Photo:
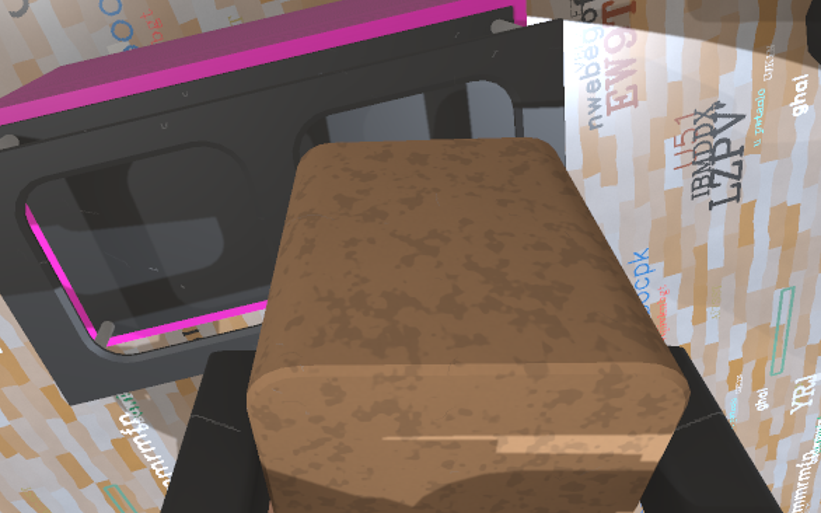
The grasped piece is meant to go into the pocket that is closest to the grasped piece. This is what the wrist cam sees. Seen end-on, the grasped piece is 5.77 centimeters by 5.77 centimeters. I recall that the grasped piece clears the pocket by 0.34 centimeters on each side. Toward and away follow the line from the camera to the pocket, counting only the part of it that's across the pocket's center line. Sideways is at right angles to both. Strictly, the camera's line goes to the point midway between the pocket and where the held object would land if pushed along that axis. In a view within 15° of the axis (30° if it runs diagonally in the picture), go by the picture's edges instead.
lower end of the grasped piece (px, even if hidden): (423, 245)
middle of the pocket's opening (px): (418, 201)
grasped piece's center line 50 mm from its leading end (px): (445, 421)
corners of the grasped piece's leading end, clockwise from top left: (298, 145), (559, 138), (523, 324), (319, 327)
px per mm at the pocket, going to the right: 3.3
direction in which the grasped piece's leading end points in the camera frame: [0.03, -0.59, 0.81]
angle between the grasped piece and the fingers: 0.0°
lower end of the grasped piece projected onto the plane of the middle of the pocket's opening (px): (395, 187)
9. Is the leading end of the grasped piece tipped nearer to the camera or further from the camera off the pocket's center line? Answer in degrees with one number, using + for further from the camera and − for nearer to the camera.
-4.2
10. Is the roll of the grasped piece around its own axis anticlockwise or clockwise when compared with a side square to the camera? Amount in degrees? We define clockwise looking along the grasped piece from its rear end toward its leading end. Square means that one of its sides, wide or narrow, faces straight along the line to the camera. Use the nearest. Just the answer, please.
clockwise, 7.1°
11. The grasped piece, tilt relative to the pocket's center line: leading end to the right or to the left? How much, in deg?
right, 11.3°
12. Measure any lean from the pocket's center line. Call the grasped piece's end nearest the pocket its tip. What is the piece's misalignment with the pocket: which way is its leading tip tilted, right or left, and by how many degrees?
Right, 11.3 degrees
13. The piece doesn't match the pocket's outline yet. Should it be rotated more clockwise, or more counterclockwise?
It should be rotated more counterclockwise.
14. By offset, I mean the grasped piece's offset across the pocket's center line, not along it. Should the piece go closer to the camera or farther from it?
Farther
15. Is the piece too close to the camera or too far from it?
Too close
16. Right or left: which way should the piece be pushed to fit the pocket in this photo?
It should be pushed to the right.
